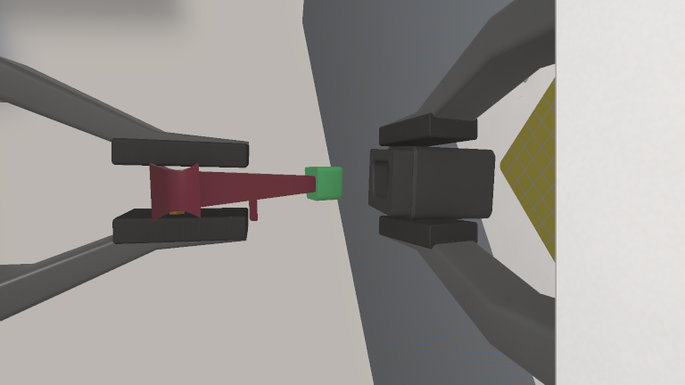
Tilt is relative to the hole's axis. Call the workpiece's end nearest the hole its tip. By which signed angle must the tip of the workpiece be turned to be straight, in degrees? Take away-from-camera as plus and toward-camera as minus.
-8°
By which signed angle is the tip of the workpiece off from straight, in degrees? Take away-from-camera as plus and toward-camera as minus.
+8°
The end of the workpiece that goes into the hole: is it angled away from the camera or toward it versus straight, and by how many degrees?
Away from the camera, 8°
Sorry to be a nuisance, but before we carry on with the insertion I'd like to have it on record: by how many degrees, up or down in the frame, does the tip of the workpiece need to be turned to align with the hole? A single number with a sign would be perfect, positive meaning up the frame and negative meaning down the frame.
-3°
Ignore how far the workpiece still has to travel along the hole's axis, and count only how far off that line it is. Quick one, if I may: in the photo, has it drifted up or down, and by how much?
Down, 1 mm
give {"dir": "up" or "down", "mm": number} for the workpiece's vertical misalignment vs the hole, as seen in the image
{"dir": "down", "mm": 1}
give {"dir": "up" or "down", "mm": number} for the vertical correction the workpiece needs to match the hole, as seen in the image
{"dir": "up", "mm": 1}
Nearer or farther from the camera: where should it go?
nearer
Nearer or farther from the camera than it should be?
farther
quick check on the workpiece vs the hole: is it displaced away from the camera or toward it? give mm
away from the camera, 5 mm
